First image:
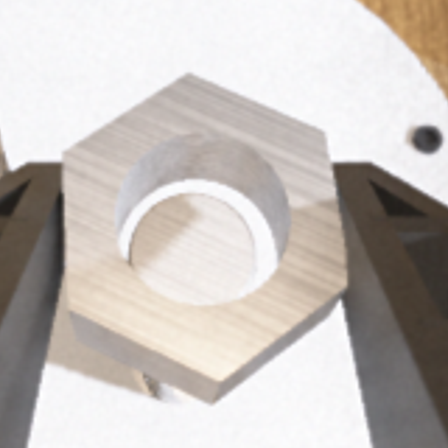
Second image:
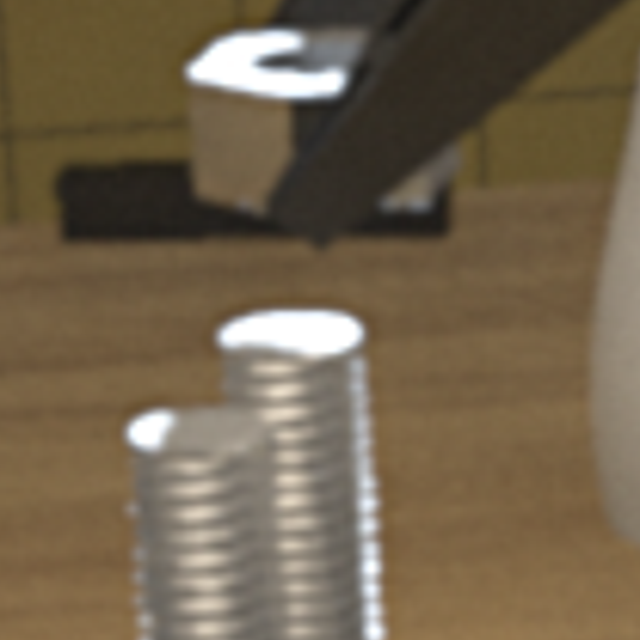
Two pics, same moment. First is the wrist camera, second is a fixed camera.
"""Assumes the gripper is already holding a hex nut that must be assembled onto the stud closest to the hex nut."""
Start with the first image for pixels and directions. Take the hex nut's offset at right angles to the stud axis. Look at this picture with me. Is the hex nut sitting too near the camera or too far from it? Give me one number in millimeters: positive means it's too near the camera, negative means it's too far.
+5.1 mm
